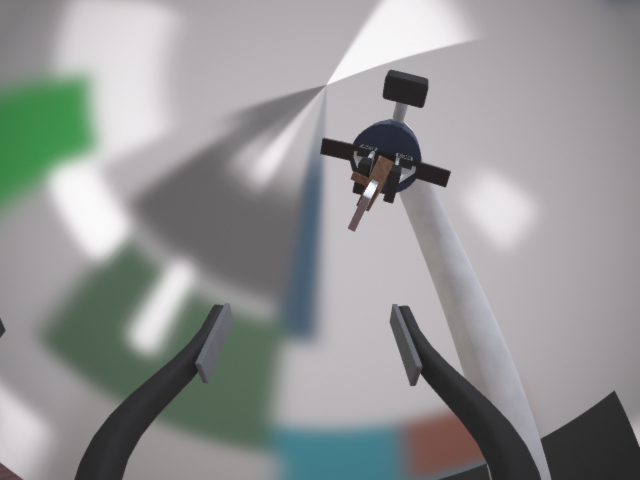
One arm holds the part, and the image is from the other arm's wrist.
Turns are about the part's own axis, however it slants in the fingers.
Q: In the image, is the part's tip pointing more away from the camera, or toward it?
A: toward
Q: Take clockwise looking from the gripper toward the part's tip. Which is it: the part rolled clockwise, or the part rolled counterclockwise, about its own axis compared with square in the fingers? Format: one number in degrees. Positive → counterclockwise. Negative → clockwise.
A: 11
